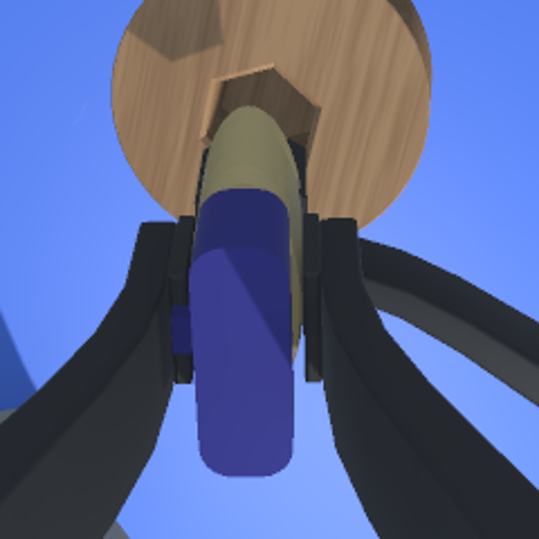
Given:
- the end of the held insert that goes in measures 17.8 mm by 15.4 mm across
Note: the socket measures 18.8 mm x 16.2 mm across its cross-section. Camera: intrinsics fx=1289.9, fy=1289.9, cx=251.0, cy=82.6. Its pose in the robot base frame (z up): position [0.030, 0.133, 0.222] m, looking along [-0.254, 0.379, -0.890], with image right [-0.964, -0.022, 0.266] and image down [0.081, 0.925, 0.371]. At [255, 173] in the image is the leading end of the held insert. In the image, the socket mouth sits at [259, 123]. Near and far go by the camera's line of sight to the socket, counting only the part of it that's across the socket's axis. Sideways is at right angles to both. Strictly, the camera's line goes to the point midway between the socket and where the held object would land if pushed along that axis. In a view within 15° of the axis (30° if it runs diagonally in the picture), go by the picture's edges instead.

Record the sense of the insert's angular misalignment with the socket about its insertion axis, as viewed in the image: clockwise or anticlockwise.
anticlockwise

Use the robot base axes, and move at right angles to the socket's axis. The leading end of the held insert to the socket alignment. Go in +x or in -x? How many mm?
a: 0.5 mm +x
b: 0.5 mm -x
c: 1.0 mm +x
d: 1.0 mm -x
c

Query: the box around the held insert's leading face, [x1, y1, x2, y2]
[206, 124, 304, 220]

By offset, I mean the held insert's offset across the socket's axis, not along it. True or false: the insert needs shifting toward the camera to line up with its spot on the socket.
True

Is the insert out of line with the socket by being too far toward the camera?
No

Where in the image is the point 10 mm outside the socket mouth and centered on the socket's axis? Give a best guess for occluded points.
[250, 144]

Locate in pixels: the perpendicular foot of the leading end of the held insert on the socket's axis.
[248, 147]

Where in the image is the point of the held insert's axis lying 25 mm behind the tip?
[250, 250]

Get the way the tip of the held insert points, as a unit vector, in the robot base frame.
[-0.30, 0.03, -0.95]

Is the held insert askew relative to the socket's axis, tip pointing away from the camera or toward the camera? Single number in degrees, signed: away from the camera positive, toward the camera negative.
-0.5

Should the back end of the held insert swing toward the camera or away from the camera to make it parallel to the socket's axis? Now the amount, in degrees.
0.5° toward

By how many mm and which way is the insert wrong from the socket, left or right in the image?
2.5 mm right

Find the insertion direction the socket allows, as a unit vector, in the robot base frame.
[-0.41, 0.08, -0.91]

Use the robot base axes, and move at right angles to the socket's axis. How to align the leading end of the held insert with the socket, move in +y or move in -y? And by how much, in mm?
4.0 mm -y

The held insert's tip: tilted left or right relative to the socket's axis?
Left

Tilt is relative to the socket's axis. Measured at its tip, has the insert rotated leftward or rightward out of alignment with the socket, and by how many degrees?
Leftward, 7.6°

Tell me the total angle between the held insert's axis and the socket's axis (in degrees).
7.6
